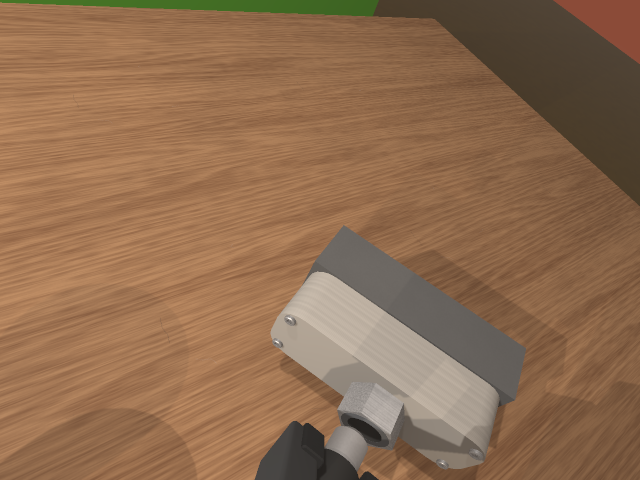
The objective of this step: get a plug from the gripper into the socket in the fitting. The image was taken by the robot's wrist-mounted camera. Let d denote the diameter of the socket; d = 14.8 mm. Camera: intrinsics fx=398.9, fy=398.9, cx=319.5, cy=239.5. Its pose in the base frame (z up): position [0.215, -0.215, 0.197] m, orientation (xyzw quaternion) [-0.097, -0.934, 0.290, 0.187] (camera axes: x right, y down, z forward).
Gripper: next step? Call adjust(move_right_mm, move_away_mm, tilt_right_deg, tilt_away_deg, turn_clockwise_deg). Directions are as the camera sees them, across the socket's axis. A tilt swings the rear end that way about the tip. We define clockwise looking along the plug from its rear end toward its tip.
adjust(2.8, 3.5, 2, 12, 0)
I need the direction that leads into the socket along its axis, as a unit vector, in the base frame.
[-0.75, -0.66, 0.00]
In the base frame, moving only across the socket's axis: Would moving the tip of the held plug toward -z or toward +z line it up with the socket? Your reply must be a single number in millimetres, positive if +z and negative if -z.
-3
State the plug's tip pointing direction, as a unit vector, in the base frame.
[-0.79, -0.59, -0.19]
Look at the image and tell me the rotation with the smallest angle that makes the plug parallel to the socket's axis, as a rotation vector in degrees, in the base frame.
[-7, 8, 5]
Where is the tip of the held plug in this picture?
(353, 436)
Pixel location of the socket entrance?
(364, 430)
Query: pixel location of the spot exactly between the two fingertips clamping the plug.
(325, 478)
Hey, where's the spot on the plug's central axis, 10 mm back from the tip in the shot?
(341, 458)
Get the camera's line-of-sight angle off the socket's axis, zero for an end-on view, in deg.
68
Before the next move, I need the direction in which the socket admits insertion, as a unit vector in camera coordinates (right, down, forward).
[0.49, -0.59, 0.64]
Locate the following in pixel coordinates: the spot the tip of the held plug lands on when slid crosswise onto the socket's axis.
(358, 443)
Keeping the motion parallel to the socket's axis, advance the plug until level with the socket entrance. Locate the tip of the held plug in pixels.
(359, 422)
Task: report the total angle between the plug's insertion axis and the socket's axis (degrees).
12
